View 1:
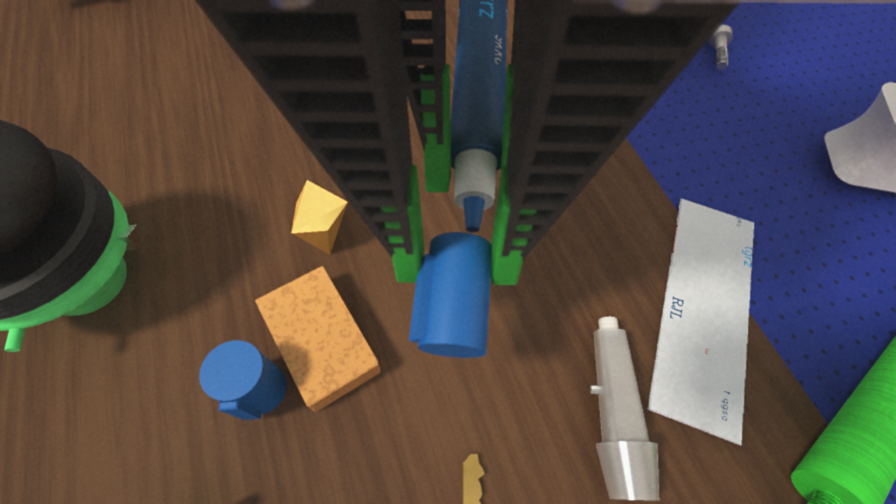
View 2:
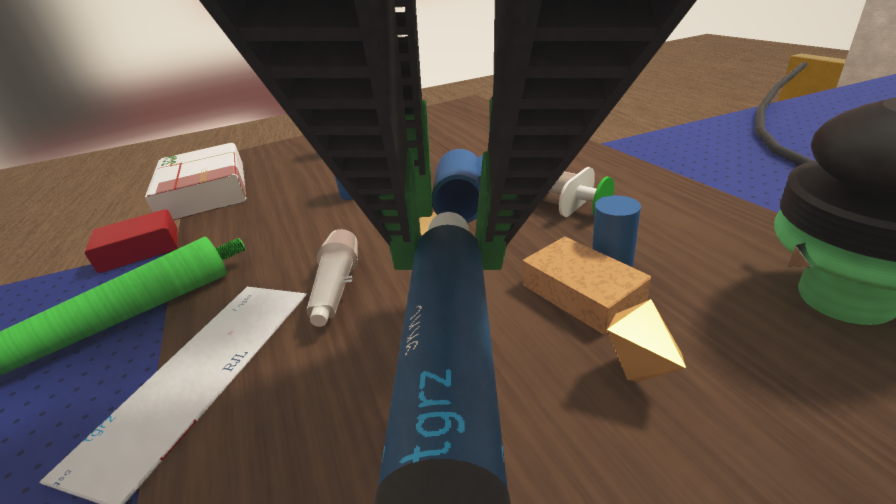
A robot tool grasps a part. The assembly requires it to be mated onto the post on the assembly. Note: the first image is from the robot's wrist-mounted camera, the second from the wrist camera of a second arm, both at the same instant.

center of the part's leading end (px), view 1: (461, 245)
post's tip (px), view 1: (472, 229)
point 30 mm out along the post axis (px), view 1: (468, 327)
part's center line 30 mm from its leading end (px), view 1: (452, 349)
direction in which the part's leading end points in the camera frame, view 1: [0.09, -0.92, 0.39]
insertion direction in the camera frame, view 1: [0.06, -0.92, 0.40]
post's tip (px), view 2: (448, 217)
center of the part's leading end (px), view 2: (458, 200)
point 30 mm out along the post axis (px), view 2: (449, 185)
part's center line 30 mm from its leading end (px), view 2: (459, 171)
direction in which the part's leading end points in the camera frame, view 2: [-0.04, 0.48, -0.88]
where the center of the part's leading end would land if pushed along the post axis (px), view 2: (458, 208)
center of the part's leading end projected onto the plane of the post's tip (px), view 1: (462, 224)
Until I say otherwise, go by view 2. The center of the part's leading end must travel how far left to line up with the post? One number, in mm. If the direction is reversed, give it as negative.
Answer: 3.0
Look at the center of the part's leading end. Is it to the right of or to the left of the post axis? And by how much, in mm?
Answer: right, 3.0 mm
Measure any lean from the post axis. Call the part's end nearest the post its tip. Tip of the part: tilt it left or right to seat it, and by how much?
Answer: Right by 2°
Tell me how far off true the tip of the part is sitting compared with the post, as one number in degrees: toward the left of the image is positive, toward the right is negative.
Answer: 2°
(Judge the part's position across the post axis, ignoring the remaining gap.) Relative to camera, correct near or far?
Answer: Far
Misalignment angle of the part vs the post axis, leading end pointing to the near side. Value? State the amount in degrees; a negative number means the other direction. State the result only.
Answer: 0
